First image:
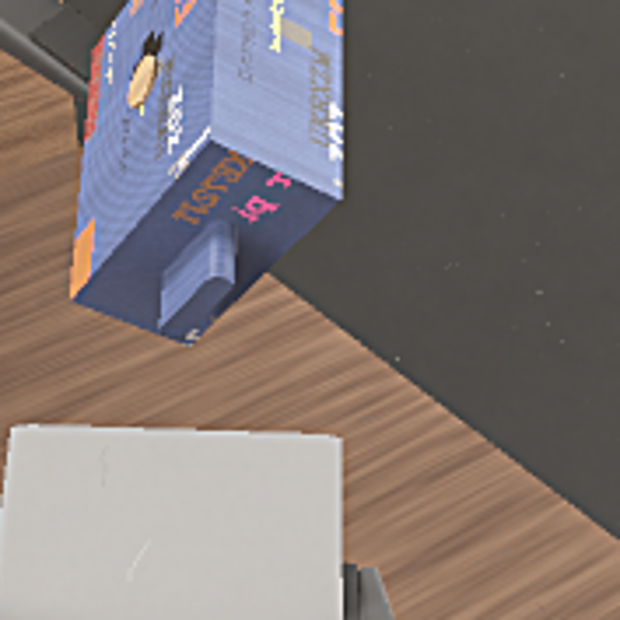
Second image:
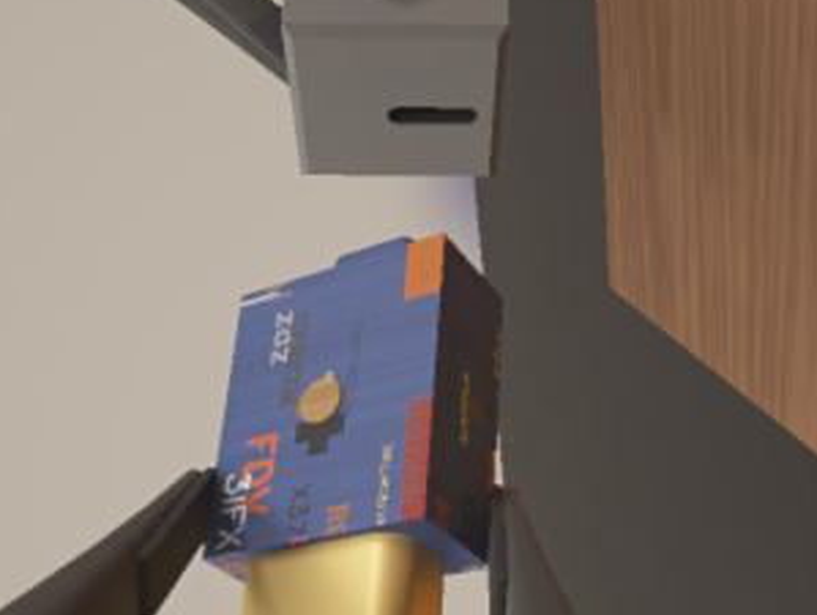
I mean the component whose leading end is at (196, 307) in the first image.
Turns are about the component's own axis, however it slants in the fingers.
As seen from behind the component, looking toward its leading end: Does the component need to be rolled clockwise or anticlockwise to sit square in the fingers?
clockwise
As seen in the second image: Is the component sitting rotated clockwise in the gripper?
no
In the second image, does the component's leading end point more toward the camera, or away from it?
away
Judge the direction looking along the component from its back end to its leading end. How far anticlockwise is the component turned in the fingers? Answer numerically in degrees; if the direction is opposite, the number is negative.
31
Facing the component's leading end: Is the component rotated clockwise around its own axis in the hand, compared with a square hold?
yes
